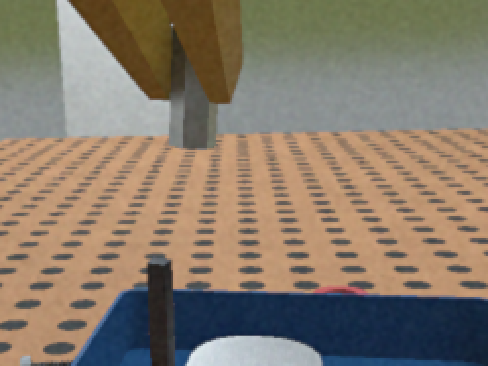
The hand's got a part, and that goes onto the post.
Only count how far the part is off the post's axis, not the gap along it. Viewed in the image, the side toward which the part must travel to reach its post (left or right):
Left

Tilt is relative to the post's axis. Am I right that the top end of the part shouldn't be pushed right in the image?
Yes

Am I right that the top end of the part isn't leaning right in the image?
No

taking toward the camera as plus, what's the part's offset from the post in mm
-29.1 mm
